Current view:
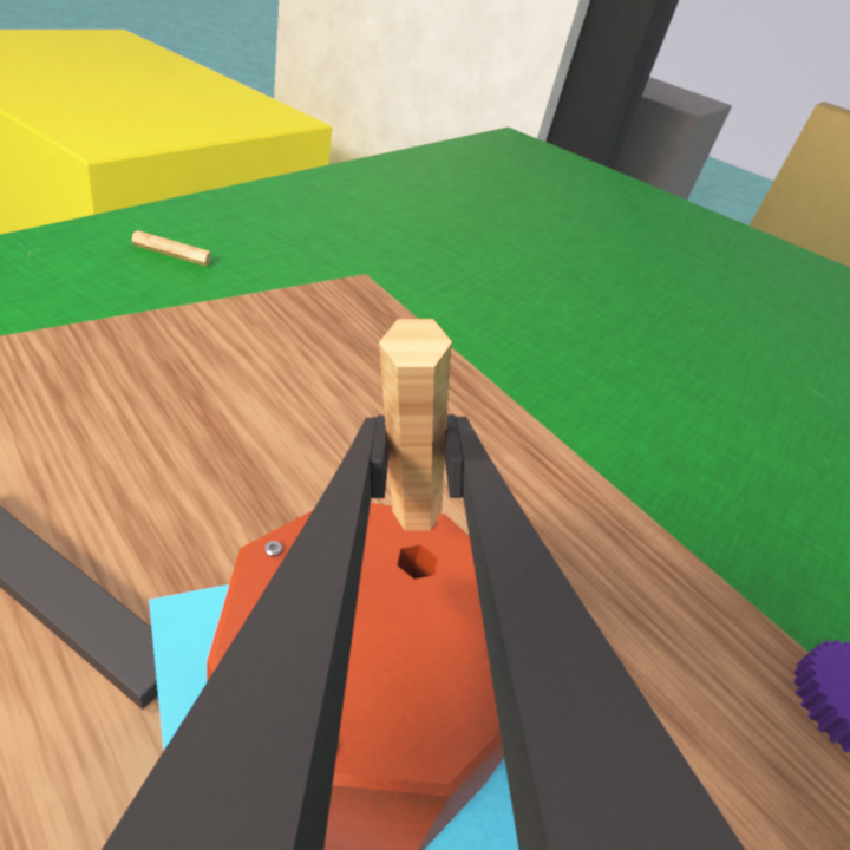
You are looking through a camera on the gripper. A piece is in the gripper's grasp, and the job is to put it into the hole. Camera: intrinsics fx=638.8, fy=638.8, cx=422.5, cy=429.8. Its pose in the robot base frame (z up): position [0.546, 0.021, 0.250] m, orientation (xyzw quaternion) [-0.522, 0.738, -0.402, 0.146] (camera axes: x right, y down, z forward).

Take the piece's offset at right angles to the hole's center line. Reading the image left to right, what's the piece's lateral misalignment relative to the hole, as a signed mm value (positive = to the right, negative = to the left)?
-3.7 mm
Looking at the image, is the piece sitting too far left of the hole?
Yes
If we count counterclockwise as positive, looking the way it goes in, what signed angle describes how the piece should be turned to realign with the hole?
19°
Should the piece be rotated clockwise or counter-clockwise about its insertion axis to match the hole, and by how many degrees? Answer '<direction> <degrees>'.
counter-clockwise 19
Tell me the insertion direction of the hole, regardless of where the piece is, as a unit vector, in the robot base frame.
[0.00, 0.00, -1.00]
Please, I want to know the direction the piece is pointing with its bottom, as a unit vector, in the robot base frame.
[0.16, -0.29, -0.94]
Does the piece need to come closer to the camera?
No.
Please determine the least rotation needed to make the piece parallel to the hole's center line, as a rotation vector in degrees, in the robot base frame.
[17, 9, 0]
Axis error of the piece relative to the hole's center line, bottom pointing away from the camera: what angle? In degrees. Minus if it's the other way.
+18
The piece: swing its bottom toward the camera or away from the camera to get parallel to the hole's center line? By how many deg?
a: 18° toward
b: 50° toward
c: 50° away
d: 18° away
a
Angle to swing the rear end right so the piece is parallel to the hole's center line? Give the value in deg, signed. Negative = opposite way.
+7
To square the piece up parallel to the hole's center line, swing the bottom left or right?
Left
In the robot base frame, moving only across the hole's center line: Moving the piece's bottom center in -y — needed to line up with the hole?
Yes
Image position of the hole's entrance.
[417, 561]
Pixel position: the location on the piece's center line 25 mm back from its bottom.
[416, 453]
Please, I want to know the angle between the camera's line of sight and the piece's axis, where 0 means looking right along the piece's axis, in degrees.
27
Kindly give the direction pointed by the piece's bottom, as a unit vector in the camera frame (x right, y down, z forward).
[0.00, 0.56, 0.83]
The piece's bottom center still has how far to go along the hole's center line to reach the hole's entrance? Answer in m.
0.0225 m
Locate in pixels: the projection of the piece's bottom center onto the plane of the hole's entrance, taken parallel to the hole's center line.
[399, 570]
